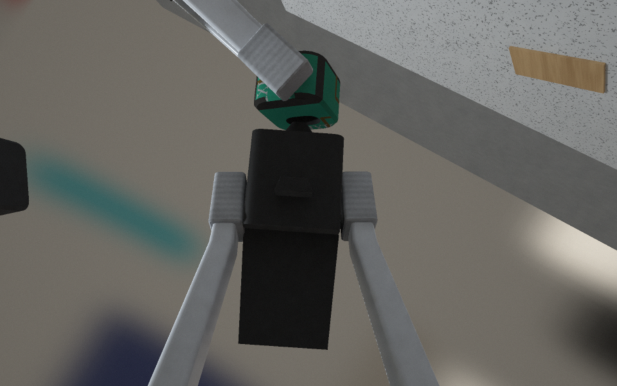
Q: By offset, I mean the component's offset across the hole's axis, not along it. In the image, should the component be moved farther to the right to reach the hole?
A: Yes
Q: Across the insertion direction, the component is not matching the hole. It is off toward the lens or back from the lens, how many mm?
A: Toward the lens, 3 mm.
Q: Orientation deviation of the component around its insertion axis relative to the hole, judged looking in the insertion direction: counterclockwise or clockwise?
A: clockwise
